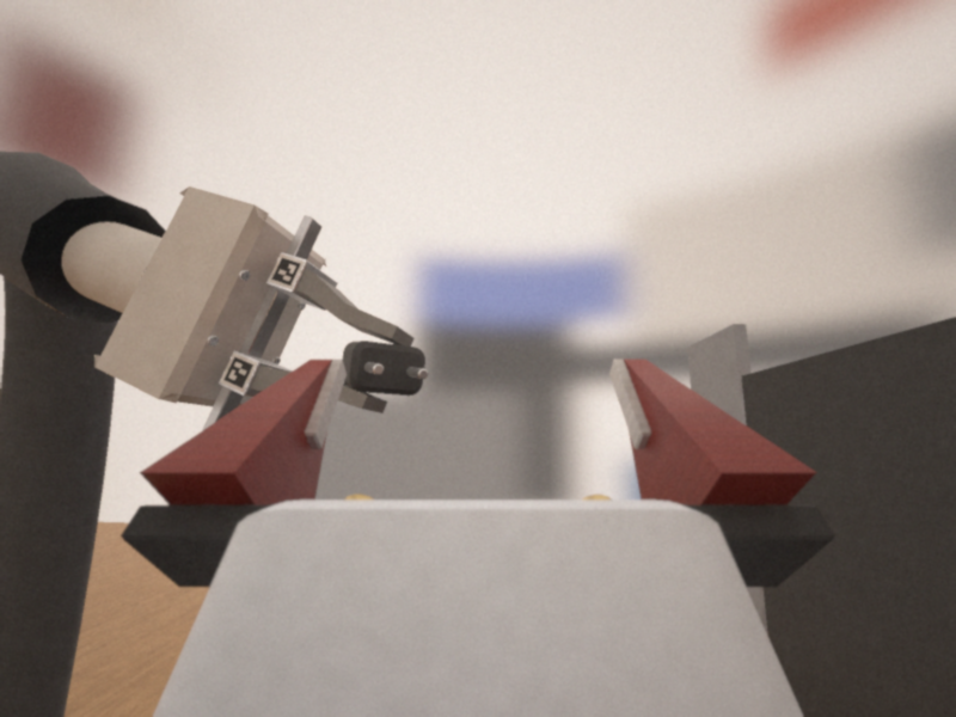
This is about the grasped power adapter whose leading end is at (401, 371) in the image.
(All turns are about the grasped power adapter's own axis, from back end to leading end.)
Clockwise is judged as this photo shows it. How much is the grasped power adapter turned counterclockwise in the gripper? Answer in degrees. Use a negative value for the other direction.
16
